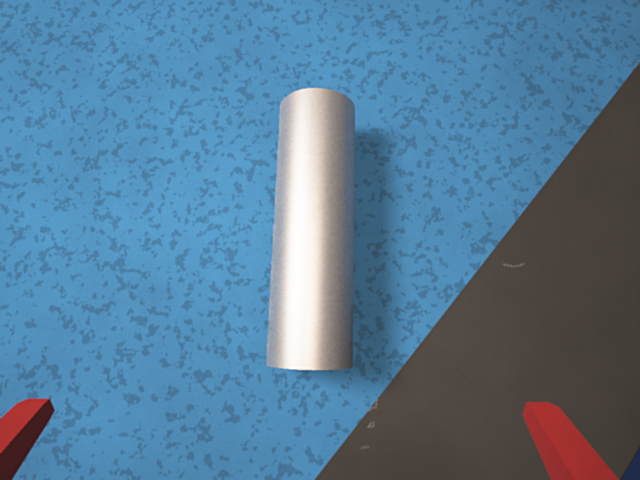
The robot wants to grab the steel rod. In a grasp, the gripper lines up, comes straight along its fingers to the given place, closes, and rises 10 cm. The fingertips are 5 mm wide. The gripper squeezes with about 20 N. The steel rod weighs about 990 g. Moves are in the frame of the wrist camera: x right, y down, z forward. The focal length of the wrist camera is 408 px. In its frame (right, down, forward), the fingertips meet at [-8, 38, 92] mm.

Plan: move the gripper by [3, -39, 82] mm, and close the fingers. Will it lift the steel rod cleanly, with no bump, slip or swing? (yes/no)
no
